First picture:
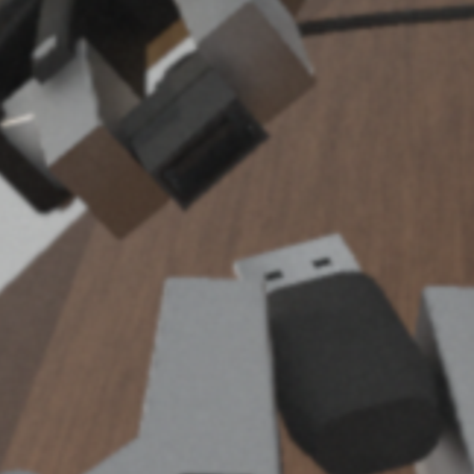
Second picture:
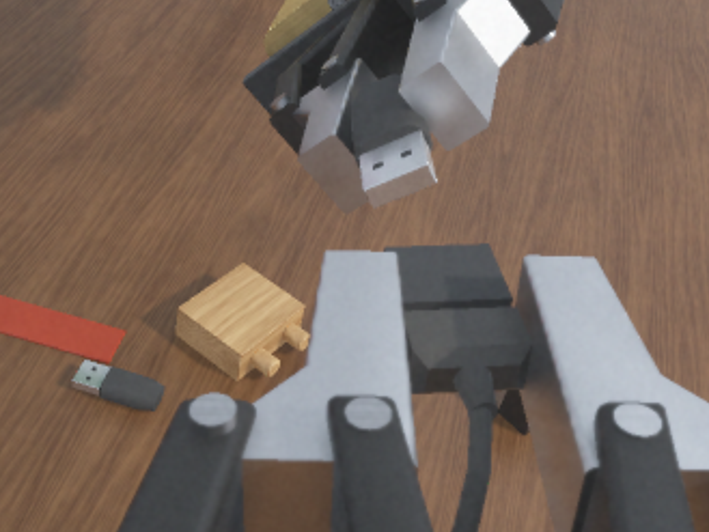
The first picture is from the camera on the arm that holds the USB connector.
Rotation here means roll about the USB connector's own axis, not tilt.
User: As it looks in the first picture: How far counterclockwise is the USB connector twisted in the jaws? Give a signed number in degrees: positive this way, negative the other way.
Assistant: +15
